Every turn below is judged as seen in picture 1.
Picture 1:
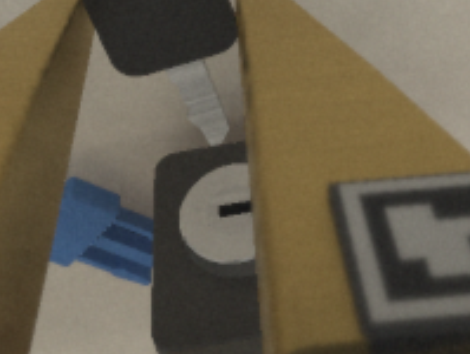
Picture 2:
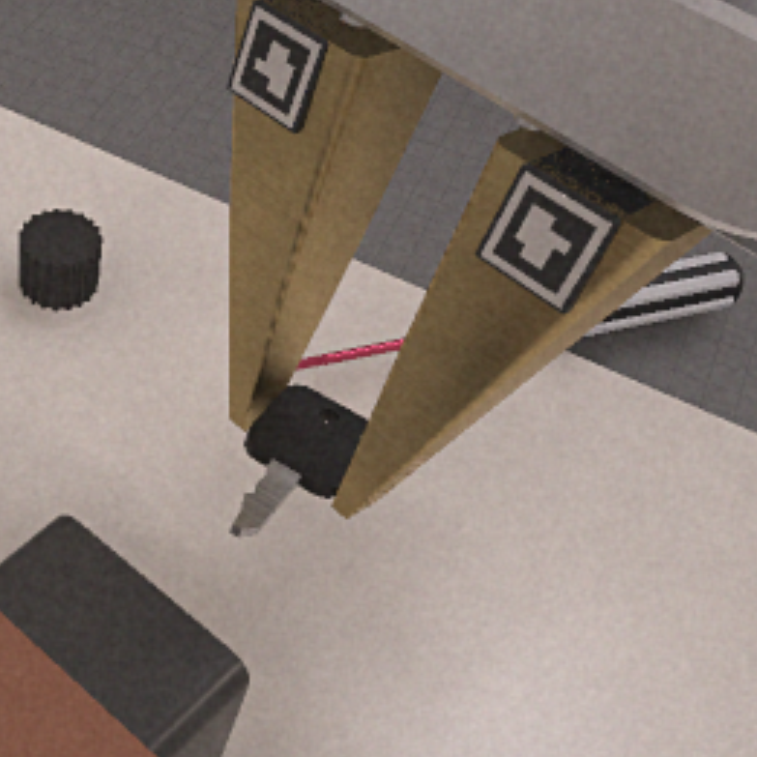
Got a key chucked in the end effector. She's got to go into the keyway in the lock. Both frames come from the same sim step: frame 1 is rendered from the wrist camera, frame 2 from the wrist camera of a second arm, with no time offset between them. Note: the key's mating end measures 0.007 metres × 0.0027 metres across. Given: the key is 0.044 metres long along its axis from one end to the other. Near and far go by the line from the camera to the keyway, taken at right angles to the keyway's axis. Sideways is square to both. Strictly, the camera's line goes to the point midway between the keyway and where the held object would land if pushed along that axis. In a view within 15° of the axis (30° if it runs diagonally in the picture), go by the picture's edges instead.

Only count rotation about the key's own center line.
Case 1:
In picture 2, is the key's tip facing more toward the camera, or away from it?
toward
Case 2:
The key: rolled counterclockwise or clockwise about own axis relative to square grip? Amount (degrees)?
counterclockwise, 0.8 degrees
